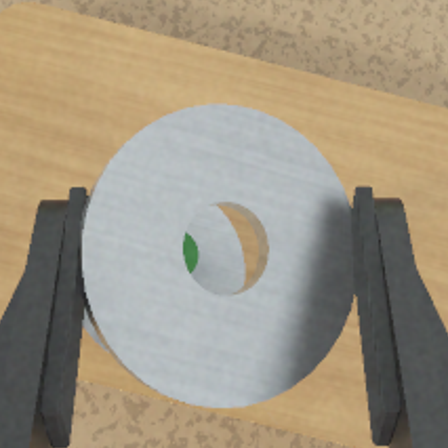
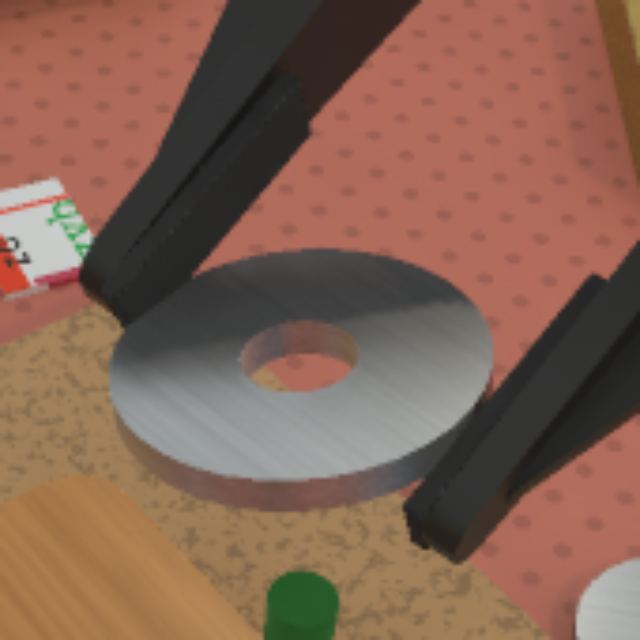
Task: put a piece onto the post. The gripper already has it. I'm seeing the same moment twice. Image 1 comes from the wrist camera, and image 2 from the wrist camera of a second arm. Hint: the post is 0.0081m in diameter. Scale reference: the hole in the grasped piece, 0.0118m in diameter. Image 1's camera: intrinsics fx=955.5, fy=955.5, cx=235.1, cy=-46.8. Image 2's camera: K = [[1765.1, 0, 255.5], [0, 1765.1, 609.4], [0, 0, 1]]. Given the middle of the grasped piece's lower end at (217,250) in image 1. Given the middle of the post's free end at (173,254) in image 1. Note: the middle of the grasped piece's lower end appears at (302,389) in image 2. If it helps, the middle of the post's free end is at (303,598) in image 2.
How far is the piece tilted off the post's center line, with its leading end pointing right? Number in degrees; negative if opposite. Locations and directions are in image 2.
9
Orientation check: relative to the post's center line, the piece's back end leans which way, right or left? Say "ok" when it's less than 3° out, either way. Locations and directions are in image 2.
left
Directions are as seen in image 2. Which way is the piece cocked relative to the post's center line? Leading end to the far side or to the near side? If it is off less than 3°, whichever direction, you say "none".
near side
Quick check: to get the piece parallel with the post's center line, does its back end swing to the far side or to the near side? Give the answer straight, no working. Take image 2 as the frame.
near side
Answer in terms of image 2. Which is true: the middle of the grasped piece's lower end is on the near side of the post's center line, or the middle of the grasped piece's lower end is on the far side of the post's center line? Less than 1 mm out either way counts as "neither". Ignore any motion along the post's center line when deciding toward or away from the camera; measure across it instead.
far side
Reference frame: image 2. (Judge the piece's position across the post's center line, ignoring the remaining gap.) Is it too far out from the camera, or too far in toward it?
Too far out from the camera, 3.2 mm.
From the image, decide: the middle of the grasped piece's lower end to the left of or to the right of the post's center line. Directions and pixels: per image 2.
left
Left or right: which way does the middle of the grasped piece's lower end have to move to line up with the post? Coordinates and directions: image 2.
right
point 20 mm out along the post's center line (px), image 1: (182,245)
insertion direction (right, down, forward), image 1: [-0.12, 0.36, 0.93]
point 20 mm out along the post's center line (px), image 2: (319,476)
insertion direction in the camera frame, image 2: [-0.06, 0.62, 0.78]
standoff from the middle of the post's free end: 28.9 mm
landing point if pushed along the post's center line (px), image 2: (281,573)
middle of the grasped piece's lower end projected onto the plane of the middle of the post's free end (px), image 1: (199,262)
